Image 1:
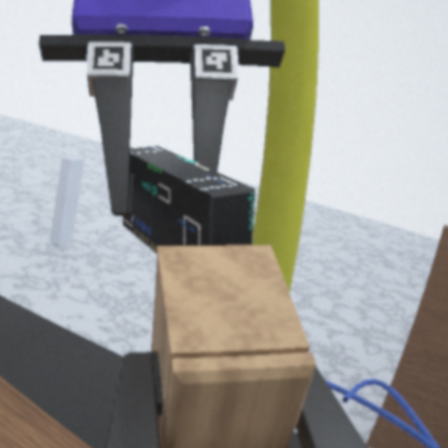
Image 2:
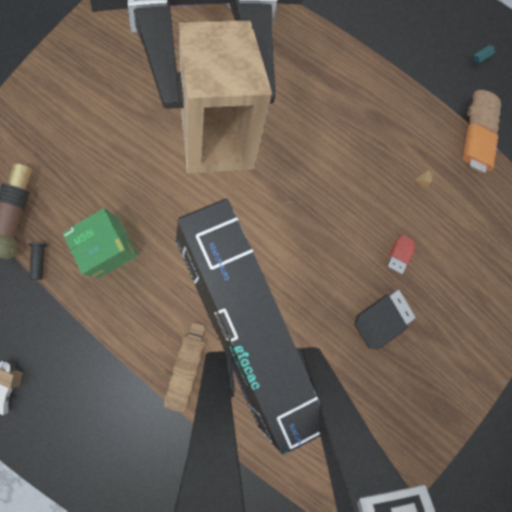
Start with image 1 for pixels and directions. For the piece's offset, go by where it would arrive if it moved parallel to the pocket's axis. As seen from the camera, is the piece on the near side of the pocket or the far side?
far

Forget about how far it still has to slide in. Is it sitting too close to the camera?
No

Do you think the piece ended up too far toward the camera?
No

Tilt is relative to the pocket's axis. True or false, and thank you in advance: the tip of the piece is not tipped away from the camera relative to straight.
True

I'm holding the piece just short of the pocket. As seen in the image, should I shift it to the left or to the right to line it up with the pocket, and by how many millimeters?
To the left, 12 mm

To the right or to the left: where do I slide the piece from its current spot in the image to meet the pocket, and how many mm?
To the left, 12 mm

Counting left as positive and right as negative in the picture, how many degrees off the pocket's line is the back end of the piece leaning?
22°

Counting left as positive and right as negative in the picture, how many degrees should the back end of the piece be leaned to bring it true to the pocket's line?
-22°

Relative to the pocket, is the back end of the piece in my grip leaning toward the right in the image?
No
